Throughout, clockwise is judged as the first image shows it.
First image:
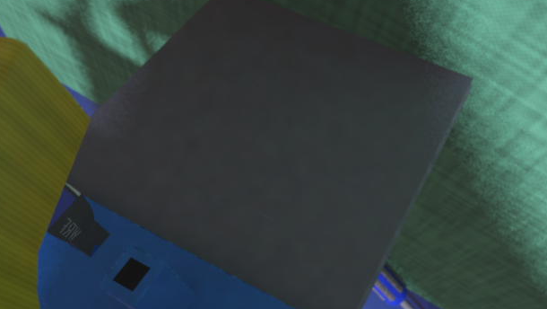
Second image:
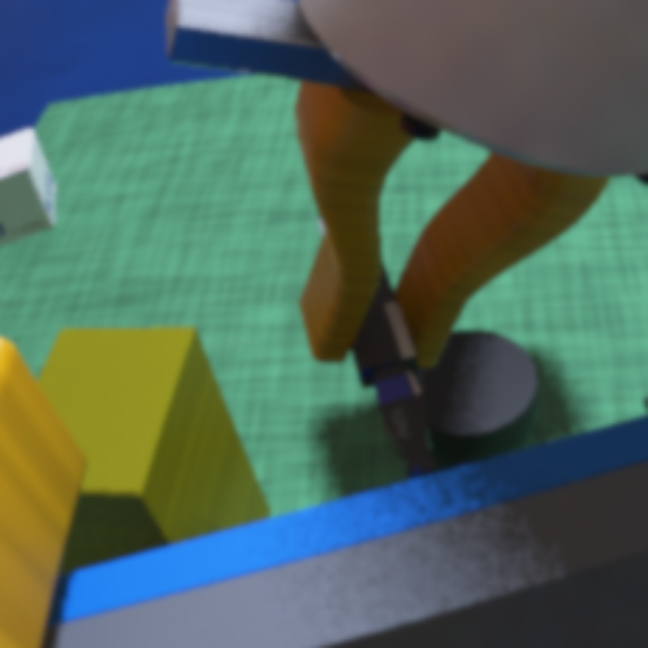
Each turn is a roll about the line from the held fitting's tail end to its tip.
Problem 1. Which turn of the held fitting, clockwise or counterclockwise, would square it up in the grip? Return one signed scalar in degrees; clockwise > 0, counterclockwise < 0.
-25.6
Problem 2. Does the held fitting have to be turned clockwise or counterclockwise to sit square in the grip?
Counterclockwise
